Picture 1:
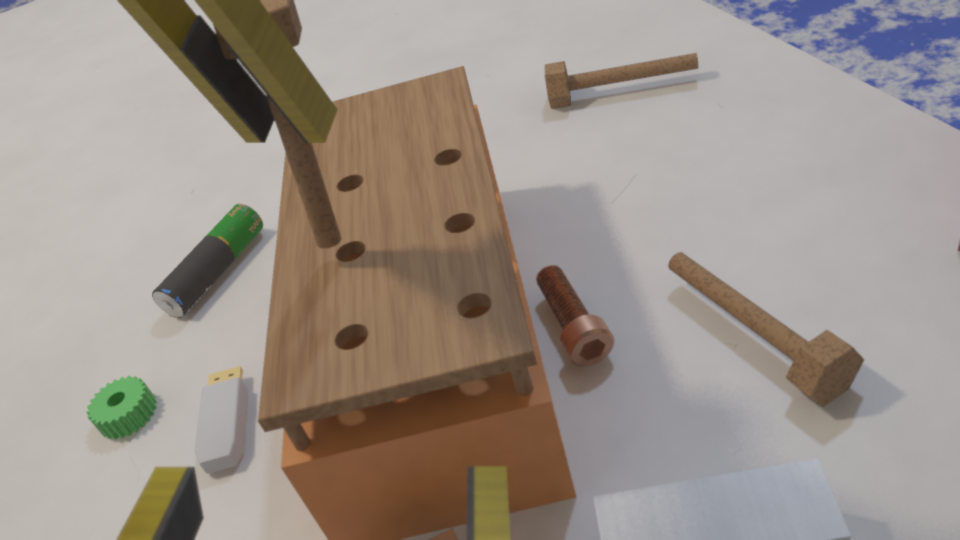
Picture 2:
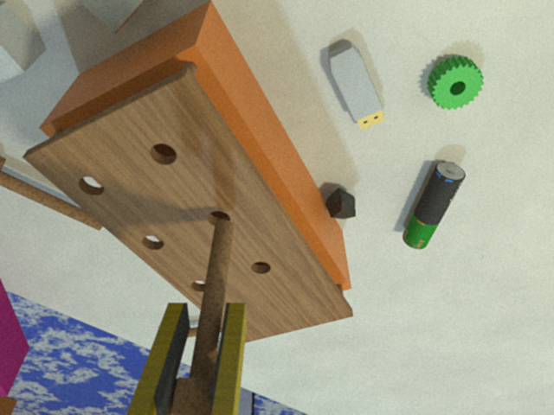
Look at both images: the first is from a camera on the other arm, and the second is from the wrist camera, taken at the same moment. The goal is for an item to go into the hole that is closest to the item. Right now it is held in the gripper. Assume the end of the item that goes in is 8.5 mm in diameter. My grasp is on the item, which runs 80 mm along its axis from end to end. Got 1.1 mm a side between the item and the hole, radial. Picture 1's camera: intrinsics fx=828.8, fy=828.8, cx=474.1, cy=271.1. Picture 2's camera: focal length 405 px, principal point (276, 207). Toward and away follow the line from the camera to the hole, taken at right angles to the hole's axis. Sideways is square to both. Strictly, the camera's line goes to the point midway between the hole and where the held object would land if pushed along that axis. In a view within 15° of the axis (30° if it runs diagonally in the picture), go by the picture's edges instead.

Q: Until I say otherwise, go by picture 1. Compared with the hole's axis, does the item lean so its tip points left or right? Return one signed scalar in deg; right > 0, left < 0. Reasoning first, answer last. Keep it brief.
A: Tip at (329, 241)
30 mm back along its center line: (303, 162)
If it were straight, that would be at (296, 167)
The difference has a component of 8.8 px right
At about 3.26 px/mm, that's 8.8 / 3.26 = 2.7 mm
Its rear end leans asin(2.7 / 30) = 5° that way, so its tip points left
Final answer: -5

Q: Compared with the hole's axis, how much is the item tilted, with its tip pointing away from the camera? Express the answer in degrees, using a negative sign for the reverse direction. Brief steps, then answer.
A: Tip at (329, 241)
30 mm back along its center line: (303, 162)
If it were straight, that would be at (296, 167)
The difference has a component of 2.4 px farther from the camera
At about 1.62 px/mm, that's 2.4 / 1.62 = 1.5 mm
Its rear end leans asin(1.5 / 30) = 3° that way, so its tip points closer to the camera
Final answer: -3

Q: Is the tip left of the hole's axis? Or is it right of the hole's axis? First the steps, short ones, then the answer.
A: Tip at (329, 241), hole at (350, 251)
Gap along the axis ≈ 7.7 mm
Pushed straight in, it lands at (336, 258)
Its miss has a component of 15.5 px left
Scale that way ≈ 2.98 px/mm
Offset = 15.5 / 2.98 = 5.2 mm
Final answer: left
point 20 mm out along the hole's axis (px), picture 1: (330, 205)
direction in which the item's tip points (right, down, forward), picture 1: [0.16, 0.79, 0.59]
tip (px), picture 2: (224, 225)
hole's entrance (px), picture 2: (218, 219)
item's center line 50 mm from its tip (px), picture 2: (208, 334)
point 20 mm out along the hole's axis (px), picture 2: (214, 252)
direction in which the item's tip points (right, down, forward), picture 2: [0.04, -0.76, 0.64]
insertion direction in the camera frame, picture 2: [0.00, -0.70, 0.72]
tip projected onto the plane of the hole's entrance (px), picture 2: (226, 213)
